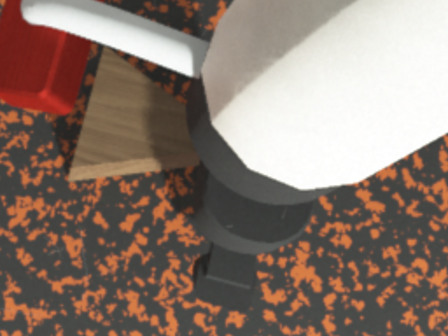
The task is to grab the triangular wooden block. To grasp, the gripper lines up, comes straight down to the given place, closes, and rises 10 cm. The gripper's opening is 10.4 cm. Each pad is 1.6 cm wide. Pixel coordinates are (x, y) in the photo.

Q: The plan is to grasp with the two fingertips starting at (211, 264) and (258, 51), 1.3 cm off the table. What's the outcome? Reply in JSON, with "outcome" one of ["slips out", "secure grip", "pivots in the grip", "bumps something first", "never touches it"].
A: {"outcome": "secure grip"}
